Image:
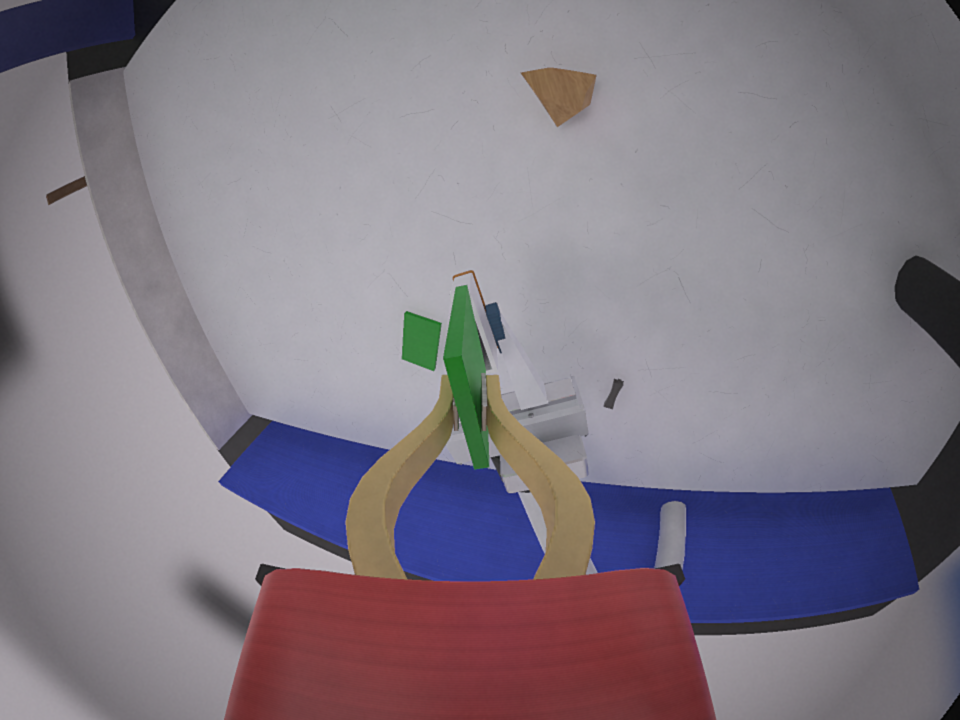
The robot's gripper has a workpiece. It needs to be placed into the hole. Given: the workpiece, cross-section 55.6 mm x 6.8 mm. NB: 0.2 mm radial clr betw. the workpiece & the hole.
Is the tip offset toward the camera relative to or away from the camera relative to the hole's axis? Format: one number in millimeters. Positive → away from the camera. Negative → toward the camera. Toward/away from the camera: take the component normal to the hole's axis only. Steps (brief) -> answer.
Tip at (471,329), hole at (474,335)
Gap along the axis ≈ 16.4 mm
Pushed straight in, it lands at (472,318)
Its miss has a component of 16.3 px toward the camera
Scale that way ≈ 1.42 px/mm
Offset = 16.3 / 1.42 = 11.5 mm
Answer: -11.5
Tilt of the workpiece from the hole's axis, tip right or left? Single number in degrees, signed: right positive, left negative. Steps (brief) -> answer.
Tip at (471,329)
50 mm back along its center line: (470,371)
If it were straight, that would be at (466,374)
The difference has a component of 3.0 px right
At about 2.11 px/mm, that's 3.0 / 2.11 = 1.4 mm
Its tail end leans asin(1.4 / 50) = 2° that way, so its tip points left
Answer: -2
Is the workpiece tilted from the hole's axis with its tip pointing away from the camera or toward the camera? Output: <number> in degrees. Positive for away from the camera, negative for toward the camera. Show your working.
If it were straight, the workpiece would be seen about 25° from end-on
It's seen about 23° from end-on
Its tail end leans 25 - 23 = 2° toward the camera, so its tip points away from the camera
Answer: 2
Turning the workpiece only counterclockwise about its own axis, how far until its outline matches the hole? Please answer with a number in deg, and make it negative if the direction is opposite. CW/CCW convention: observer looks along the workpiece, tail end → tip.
6
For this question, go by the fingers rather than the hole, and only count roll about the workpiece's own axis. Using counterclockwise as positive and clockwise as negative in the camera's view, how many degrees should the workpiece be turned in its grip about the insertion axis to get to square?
-12°
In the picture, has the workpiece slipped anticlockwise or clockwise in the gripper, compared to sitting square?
anticlockwise
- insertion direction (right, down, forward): [0.05, -0.49, 0.87]
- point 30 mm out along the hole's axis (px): (472,358)
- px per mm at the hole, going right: 1.5
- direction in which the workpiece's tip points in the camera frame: [0.02, -0.46, 0.89]
